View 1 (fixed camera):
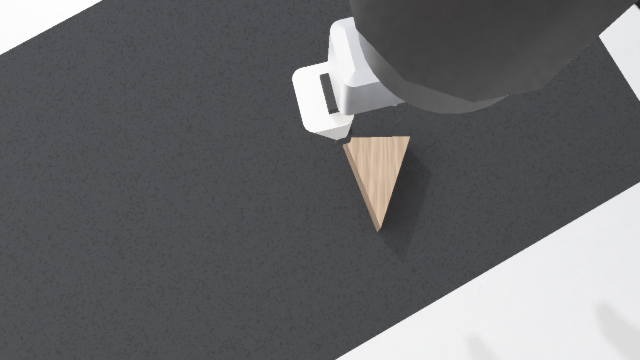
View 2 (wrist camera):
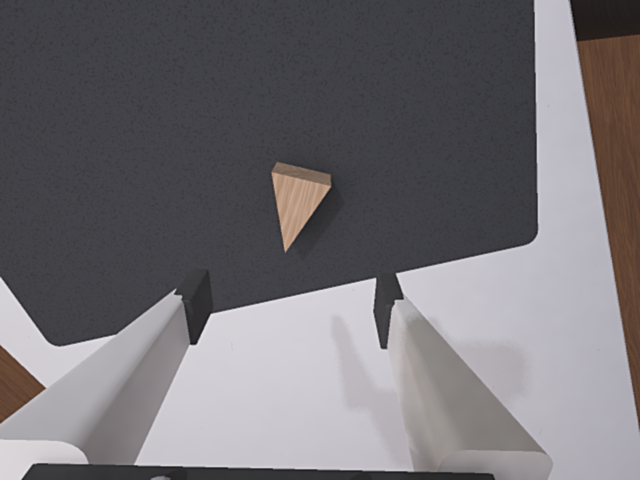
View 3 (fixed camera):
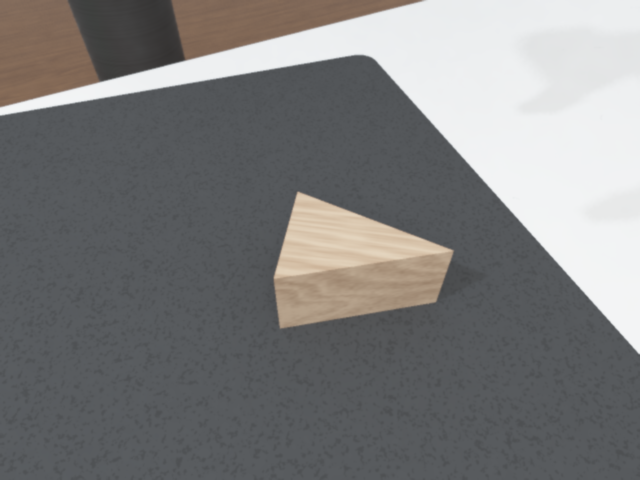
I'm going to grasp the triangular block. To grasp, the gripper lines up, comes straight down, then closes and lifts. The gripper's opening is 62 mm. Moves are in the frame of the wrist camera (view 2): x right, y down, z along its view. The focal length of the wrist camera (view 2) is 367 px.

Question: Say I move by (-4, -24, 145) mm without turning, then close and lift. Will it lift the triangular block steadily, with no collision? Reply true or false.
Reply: true

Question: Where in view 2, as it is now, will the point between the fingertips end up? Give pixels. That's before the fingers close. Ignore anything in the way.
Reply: (301, 234)
